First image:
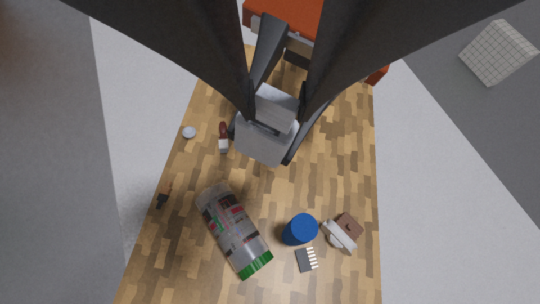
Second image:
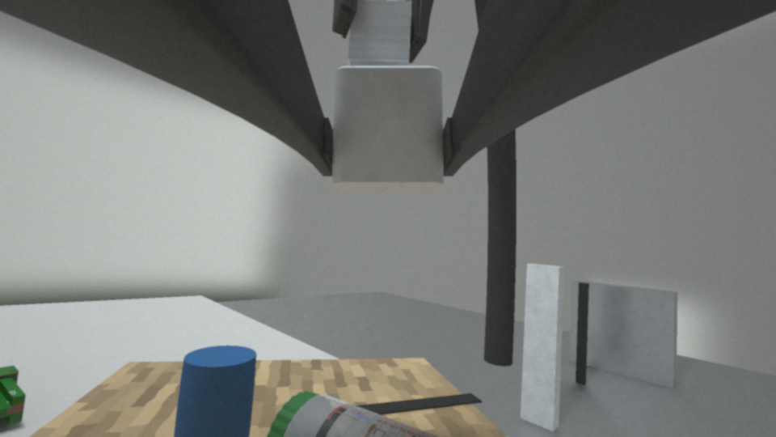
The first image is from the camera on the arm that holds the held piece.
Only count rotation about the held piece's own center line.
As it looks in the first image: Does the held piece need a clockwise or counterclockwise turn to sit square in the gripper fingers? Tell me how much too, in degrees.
25° counterclockwise
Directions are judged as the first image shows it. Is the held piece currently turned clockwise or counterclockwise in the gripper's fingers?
Clockwise
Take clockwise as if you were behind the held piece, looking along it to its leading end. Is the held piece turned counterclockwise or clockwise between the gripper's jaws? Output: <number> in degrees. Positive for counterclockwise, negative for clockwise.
-25
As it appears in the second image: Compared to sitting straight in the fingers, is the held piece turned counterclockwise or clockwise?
Counterclockwise
